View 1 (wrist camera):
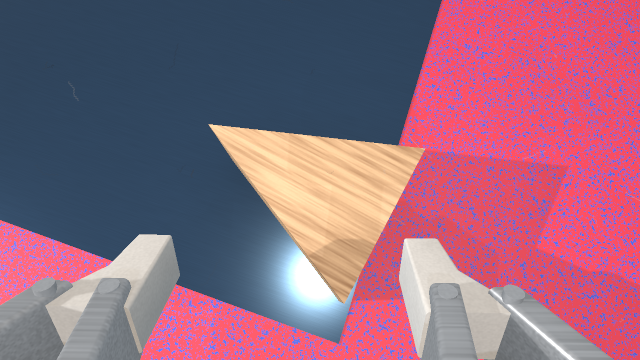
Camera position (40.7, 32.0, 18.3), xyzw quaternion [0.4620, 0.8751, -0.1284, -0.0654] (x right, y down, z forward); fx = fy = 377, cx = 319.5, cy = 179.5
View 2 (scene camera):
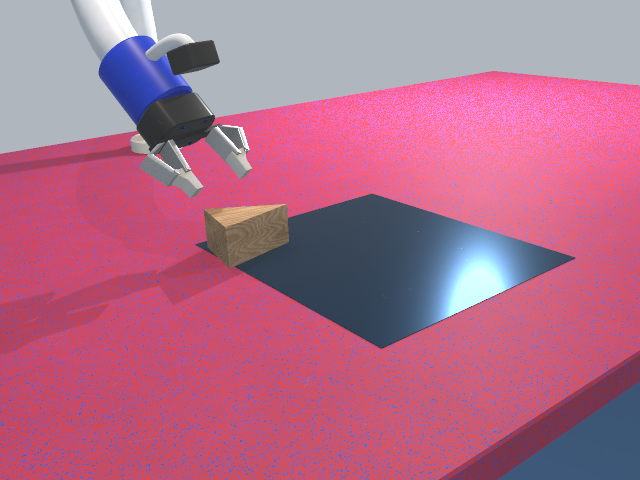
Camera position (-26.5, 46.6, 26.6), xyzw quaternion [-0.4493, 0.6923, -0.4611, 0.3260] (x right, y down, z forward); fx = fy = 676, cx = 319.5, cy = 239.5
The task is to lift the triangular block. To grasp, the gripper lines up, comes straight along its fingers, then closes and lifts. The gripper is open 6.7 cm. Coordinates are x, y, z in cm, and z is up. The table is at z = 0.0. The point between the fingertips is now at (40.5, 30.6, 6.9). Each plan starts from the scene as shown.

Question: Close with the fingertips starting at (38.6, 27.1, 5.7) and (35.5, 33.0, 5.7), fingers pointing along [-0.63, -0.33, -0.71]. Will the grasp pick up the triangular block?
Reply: No.

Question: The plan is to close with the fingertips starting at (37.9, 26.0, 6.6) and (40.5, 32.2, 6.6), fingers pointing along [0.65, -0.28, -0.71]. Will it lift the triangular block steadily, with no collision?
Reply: No

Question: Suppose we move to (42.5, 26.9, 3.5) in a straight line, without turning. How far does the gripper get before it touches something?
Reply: About 3.3 cm

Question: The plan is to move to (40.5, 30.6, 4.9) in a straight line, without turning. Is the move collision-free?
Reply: Yes.

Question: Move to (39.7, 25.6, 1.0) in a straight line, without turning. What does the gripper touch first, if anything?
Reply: The triangular block

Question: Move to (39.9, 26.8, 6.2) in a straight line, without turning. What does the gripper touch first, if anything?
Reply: Nothing

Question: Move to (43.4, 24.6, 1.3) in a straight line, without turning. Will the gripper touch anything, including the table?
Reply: Yes
